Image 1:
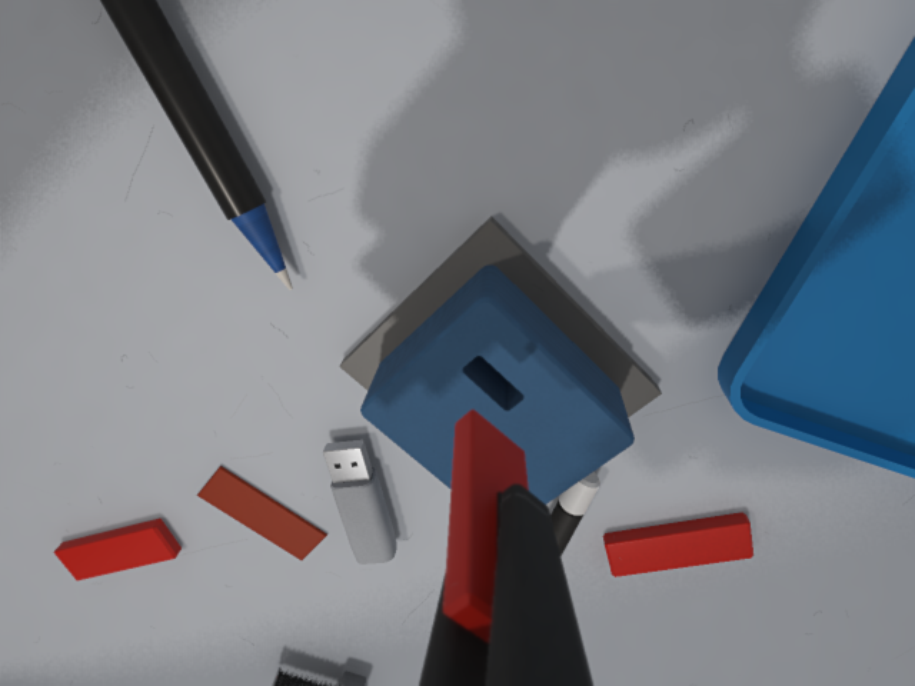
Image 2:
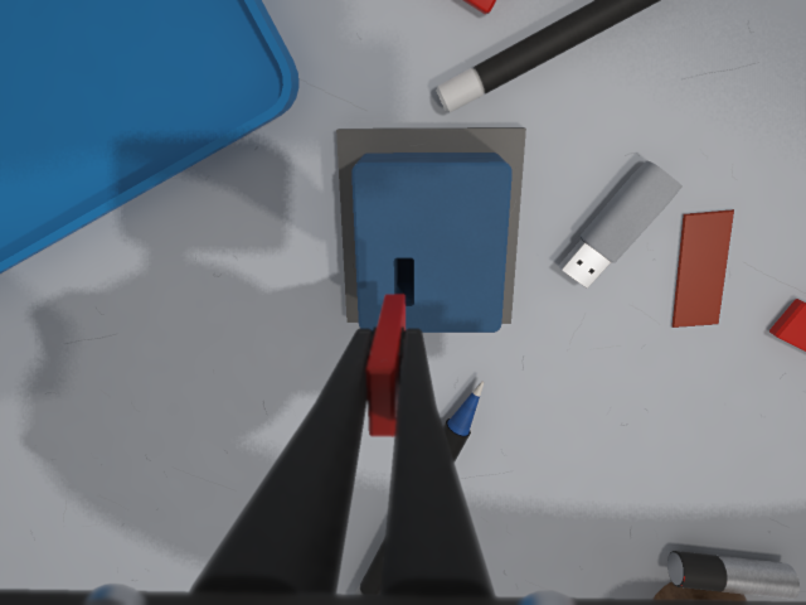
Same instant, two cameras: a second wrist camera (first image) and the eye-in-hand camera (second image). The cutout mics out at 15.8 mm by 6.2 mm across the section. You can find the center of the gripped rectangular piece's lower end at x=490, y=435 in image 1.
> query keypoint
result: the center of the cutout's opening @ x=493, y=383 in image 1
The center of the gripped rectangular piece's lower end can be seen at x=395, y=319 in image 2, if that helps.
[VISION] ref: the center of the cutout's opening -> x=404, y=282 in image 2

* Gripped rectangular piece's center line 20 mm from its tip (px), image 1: x=491, y=507
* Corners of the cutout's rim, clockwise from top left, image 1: x=460, y=370, x=479, y=353, x=526, y=397, x=506, y=412
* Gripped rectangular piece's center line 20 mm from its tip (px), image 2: x=390, y=351
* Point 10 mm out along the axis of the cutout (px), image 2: x=403, y=294
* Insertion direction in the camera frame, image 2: [0.03, -0.38, 0.92]
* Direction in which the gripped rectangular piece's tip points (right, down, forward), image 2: [0.05, -0.33, 0.94]
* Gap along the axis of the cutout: 24.3 mm
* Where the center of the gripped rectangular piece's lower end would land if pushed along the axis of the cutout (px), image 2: x=399, y=286
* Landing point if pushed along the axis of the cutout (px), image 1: x=494, y=376
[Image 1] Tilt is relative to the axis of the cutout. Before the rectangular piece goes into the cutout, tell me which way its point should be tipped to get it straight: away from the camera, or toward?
Away
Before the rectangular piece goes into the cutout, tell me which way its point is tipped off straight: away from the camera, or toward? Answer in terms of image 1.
Toward
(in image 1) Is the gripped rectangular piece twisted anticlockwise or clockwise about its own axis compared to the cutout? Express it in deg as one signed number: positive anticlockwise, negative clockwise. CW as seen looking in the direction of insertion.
1
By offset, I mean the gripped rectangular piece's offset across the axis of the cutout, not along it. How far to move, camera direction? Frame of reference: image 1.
2.1 mm away from the camera.
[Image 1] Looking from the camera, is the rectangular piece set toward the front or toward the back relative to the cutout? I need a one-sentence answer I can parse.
It is set toward the front.
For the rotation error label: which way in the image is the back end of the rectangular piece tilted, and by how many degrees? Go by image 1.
Right, 3°
